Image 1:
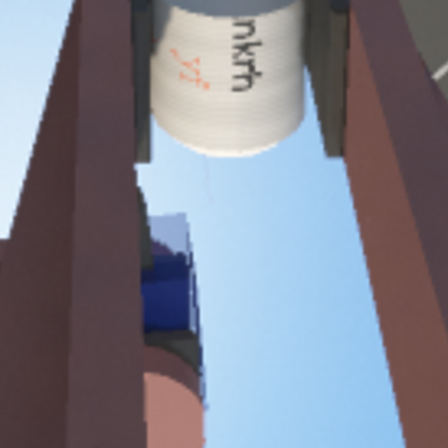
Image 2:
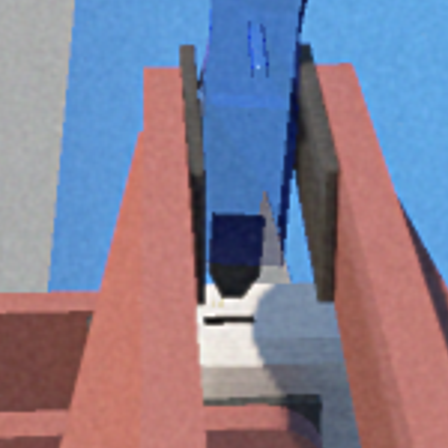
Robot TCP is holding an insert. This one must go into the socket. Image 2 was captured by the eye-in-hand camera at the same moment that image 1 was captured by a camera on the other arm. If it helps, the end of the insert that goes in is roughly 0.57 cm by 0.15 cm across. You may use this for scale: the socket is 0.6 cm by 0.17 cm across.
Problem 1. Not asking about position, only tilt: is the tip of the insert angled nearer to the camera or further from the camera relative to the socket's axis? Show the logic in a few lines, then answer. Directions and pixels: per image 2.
If it were straight, the insert would be seen about 53° from end-on
It's seen about 58° from end-on
Its back end leans 58 - 53 = 5° further from the camera, so its tip points nearer to the camera
Answer: Nearer

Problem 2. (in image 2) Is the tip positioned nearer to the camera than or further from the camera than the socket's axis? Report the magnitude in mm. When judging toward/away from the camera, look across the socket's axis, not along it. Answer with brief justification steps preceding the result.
Image 2: tip at (231, 297), socket at (228, 320)
Image 1: tip at (138, 194), socket at (210, 118)
Let g be the gap along the axis, d the offset away from image 2's camera, and s the offset to the right in image 2
s ≈ 0.3 mm
In image 2 it looks 2.4 mm out along the axis: 0.79 g + 0.61 d = 2.4
In image 1 it looks -6.9 mm across the axis (right is positive): 0.99 d - 0.16 s = -6.9
Solving: g = 8.4 mm, d = -6.9 mm
Answer: Nearer, 6.9 mm

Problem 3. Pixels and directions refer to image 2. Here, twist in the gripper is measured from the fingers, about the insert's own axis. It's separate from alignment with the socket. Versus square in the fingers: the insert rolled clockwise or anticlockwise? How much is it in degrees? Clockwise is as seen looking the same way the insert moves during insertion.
Clockwise, 1°

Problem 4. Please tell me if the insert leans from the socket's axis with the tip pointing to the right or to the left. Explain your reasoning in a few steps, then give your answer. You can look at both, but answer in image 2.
Tip at (231, 297)
30 mm back along its center line: (253, 46)
If it were straight, that would be at (233, 55)
The difference has a component of 19.7 px to the right
At about 9.84 px/mm, that's 19.7 / 9.84 = 2.0 mm
Its back end leans asin(2.0 / 30) = 4° that way, so its tip points to the left
Answer: Left
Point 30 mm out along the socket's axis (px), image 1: (208, 365)
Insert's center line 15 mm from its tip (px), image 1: (150, 309)
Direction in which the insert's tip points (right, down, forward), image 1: [-0.08, -0.87, -0.48]
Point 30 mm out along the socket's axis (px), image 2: (230, 93)
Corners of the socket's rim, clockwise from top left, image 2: (202, 316), (254, 314), (255, 324), (203, 325)
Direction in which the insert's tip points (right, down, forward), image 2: [-0.06, 0.93, 0.37]
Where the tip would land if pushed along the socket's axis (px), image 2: (231, 358)
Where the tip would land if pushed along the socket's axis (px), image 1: (137, 122)

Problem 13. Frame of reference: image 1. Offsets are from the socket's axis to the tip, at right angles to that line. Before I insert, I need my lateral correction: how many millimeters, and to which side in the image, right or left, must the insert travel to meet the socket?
6.9 mm, right
